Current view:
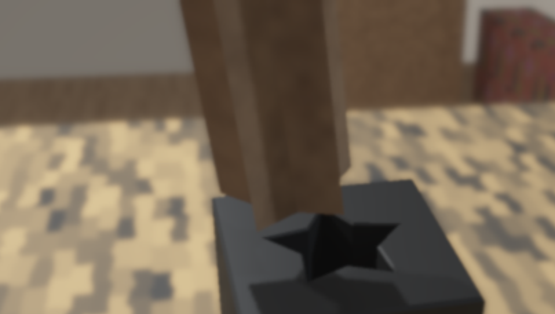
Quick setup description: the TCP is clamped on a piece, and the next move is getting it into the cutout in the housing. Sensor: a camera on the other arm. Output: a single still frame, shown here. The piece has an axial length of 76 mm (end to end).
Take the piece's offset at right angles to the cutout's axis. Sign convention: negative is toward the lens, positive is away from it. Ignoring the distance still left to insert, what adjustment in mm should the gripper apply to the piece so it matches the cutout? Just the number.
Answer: 1

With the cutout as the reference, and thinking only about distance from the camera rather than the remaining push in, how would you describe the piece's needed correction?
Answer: Further from the camera

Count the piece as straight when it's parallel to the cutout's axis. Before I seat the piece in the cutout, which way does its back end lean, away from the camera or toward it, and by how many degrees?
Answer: Toward the camera, by 3 degrees.

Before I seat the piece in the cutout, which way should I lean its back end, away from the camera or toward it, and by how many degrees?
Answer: Away from the camera, by 3 degrees.

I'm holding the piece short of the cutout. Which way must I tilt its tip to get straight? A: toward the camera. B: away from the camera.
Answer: A

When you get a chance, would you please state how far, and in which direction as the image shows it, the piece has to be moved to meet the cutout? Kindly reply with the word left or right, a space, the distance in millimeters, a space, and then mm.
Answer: right 5 mm

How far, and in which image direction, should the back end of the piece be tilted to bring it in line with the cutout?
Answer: 6° to the right

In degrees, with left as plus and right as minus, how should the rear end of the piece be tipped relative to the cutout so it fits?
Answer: -6°

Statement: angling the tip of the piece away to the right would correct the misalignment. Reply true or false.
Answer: false
